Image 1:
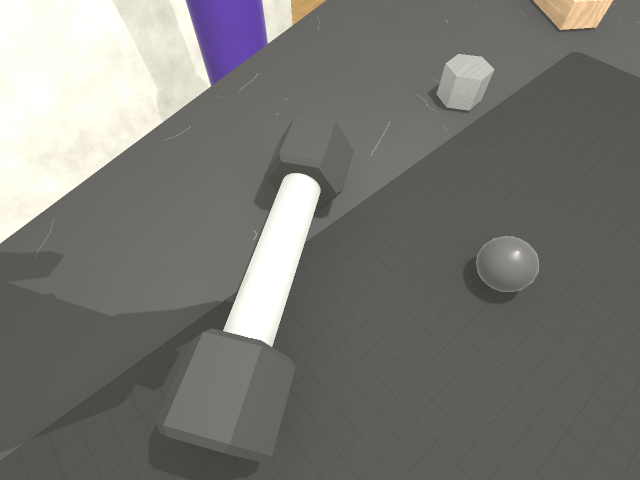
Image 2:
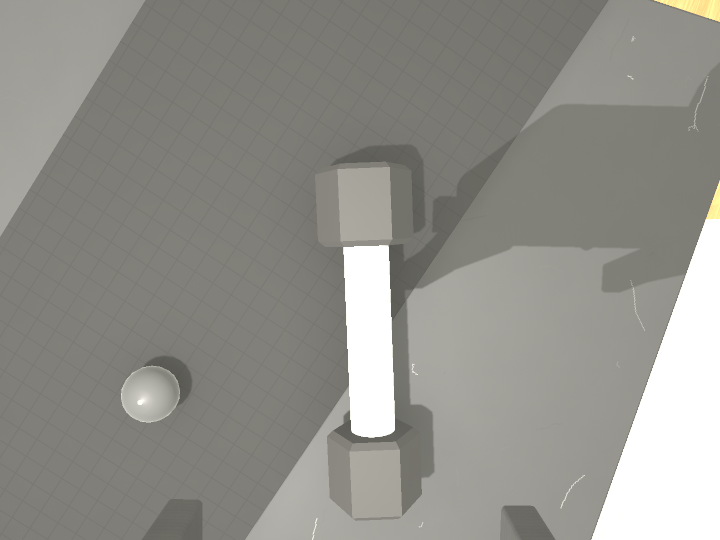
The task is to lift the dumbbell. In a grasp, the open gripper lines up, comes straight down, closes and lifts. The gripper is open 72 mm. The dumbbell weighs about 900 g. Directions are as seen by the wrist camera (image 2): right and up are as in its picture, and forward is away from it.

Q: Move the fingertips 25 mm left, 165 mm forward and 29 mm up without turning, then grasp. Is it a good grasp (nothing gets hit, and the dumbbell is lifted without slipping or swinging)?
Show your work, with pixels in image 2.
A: Open fingertips: (244, 328) and (376, 331)
Their height above the table: 17 mm
Way in: a finger hits the dumbbell at (377, 346).
Answer: No

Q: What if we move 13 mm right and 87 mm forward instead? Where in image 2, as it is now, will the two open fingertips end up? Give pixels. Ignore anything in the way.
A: (297, 422) and (477, 425)

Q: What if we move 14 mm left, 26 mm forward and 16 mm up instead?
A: (181, 425) and (430, 429)

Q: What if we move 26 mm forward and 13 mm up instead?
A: (228, 434) and (477, 439)

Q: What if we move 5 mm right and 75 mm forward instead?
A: (272, 430) and (461, 434)
